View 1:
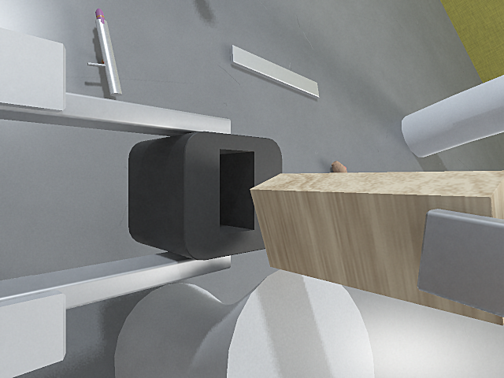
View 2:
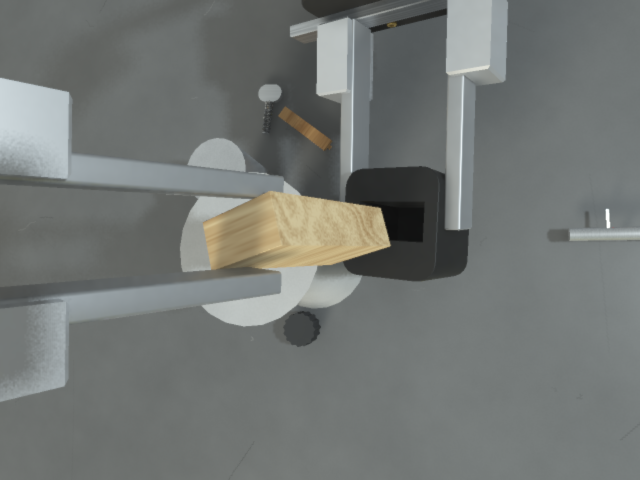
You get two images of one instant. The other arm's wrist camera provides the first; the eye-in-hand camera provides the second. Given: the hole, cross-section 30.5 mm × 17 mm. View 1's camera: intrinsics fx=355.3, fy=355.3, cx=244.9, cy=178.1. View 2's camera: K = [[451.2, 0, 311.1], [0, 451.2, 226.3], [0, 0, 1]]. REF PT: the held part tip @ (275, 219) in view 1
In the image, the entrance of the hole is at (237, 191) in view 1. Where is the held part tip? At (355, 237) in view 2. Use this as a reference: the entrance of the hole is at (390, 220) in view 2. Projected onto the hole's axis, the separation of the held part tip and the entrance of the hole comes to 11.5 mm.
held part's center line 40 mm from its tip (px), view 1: (379, 231)
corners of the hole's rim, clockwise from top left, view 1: (219, 148), (254, 151), (254, 229), (219, 234)
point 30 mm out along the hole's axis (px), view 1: (301, 193)
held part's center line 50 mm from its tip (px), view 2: (279, 234)
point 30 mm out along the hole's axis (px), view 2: (355, 217)
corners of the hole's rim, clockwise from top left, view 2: (360, 201), (424, 201), (422, 242), (358, 238)
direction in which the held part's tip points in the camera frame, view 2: [0.58, 0.04, 0.81]
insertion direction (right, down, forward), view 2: [0.58, 0.04, 0.81]
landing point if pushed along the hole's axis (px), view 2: (368, 237)
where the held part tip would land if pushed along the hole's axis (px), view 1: (253, 217)
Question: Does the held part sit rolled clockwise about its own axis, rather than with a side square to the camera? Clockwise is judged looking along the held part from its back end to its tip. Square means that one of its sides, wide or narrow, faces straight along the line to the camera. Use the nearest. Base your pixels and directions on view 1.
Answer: no
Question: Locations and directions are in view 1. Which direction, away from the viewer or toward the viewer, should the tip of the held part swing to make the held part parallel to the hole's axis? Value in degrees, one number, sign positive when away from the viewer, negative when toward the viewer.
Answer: 0.0
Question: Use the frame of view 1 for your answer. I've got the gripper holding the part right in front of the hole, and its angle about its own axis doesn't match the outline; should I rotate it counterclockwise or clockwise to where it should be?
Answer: Rotate it 19.5° clockwise.
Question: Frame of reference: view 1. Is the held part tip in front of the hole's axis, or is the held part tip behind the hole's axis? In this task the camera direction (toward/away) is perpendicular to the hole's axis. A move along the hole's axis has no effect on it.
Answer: behind
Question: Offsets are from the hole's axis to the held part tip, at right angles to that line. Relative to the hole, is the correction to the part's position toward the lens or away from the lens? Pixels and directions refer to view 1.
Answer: Toward the lens
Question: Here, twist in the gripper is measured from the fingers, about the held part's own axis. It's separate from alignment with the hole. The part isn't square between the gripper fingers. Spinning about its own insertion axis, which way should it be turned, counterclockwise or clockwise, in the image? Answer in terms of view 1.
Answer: clockwise
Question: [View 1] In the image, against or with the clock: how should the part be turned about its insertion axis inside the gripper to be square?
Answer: with the clock
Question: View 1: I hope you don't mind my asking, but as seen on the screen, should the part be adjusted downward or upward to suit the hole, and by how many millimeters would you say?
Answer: Upward, 9 mm
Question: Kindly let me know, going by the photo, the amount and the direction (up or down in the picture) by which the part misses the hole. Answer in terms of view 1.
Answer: Down, 9 mm
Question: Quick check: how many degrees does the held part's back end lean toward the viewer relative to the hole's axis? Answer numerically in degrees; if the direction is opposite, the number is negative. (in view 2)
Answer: 0.0
